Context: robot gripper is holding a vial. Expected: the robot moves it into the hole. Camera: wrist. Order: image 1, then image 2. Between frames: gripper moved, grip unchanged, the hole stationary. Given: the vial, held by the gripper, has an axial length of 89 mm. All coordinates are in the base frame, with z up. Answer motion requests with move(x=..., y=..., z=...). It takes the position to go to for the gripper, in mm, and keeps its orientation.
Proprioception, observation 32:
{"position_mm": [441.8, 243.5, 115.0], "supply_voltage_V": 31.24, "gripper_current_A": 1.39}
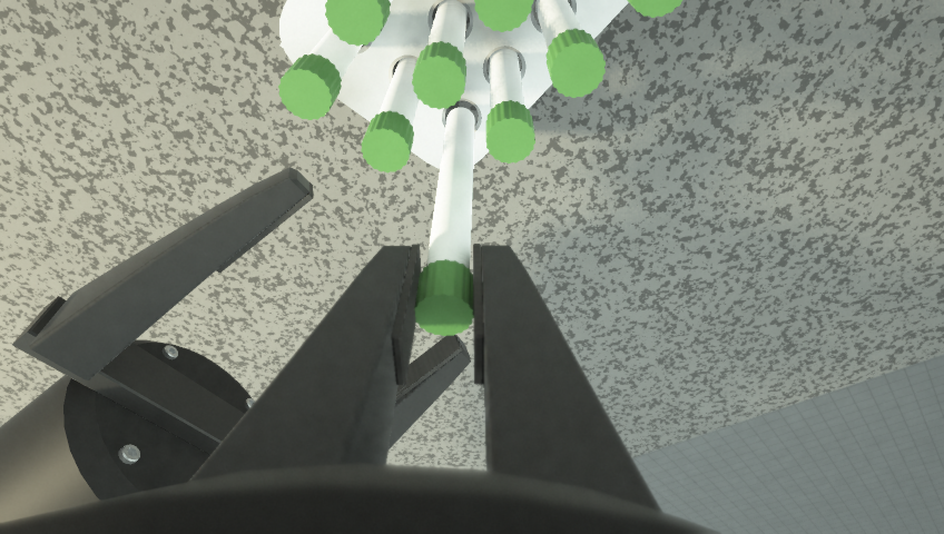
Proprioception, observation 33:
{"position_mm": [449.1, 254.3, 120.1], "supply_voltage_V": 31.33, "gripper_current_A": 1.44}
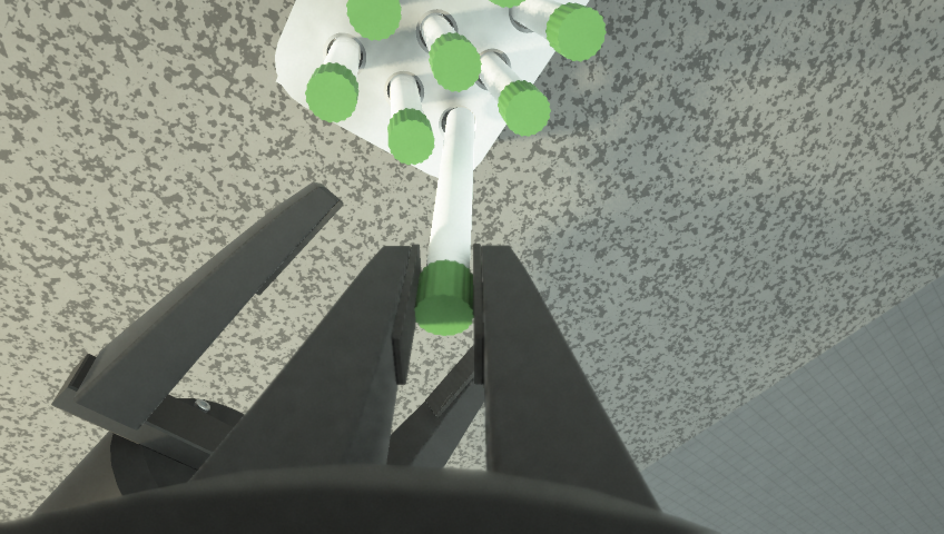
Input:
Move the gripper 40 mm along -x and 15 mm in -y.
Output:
move(x=409.1, y=239.3, z=120.1)
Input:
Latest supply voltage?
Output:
31.33 V
